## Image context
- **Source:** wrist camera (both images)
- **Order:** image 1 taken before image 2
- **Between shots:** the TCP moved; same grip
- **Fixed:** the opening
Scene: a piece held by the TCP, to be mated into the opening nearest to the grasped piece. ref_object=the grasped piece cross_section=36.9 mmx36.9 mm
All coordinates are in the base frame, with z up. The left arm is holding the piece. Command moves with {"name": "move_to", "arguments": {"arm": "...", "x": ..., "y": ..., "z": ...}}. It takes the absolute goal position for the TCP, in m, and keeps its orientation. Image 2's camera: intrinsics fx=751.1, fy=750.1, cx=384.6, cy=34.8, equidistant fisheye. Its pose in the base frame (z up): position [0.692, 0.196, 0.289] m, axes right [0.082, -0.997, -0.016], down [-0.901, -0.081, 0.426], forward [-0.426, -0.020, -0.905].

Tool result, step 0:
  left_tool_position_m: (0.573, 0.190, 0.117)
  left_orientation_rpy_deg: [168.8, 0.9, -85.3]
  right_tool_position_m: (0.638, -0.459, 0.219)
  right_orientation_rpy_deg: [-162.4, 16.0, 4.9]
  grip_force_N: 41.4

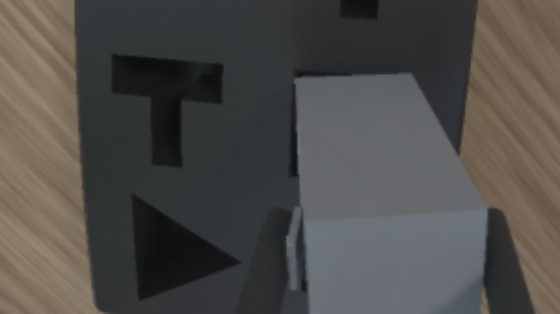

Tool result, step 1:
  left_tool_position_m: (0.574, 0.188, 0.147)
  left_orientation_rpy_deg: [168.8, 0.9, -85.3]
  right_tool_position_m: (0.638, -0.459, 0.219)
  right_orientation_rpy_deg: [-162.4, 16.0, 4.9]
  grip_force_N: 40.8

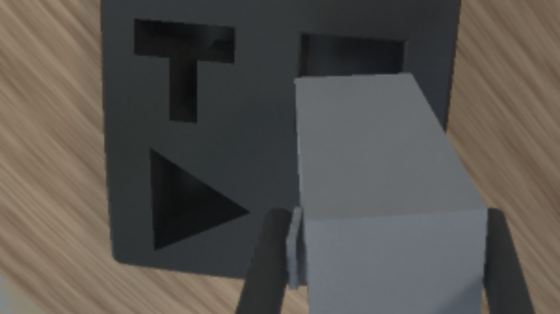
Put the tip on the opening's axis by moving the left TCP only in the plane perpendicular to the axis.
{"name": "move_to", "arguments": {"arm": "left", "x": 0.577, "y": 0.191, "z": 0.146}}
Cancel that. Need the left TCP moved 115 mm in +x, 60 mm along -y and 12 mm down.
{"name": "move_to", "arguments": {"arm": "left", "x": 0.689, "y": 0.128, "z": 0.135}}
